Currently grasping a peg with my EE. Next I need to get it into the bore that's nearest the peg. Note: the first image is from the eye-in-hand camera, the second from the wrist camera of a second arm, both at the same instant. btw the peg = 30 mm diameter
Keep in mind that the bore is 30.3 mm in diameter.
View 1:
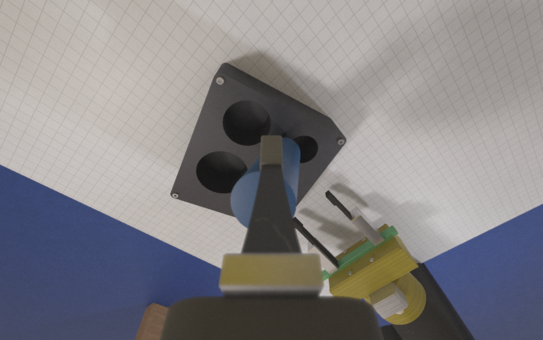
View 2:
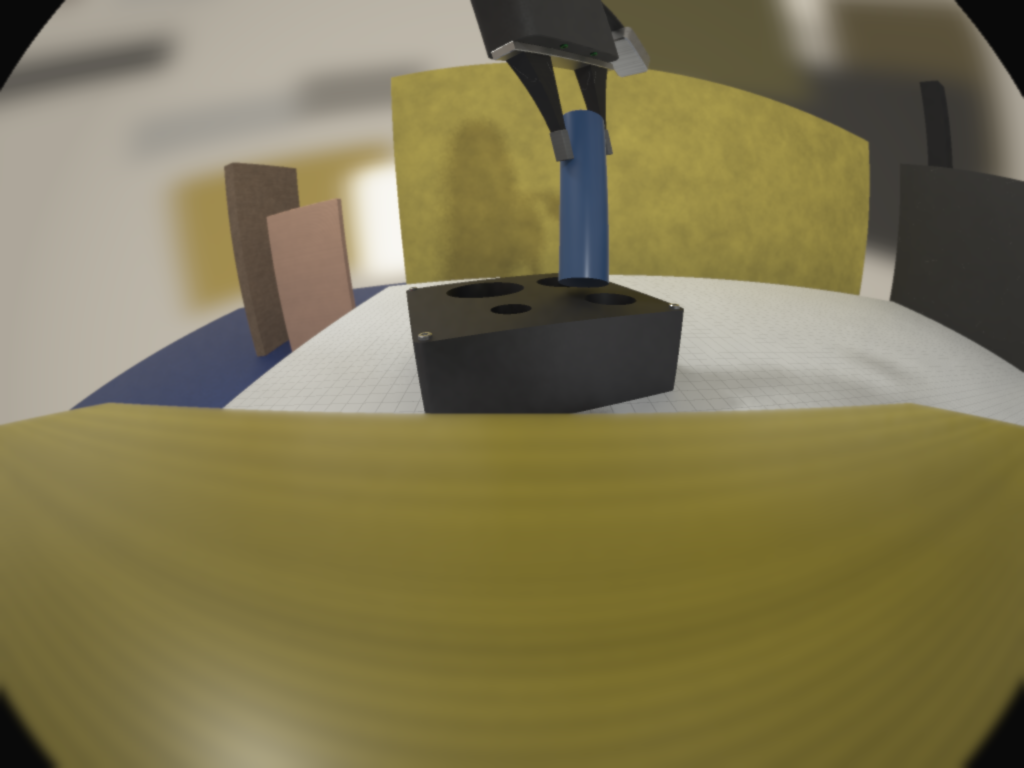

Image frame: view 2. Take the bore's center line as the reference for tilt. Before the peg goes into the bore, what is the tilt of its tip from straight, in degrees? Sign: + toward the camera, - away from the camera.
+22°

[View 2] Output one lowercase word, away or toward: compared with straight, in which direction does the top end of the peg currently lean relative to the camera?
away

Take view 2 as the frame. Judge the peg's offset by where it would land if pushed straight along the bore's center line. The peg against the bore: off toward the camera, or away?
away

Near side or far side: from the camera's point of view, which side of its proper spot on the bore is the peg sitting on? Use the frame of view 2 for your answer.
Far side

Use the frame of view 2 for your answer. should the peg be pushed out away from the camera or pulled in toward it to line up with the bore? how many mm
pulled in toward the camera, 10.3 mm

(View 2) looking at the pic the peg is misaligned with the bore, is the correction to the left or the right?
to the right
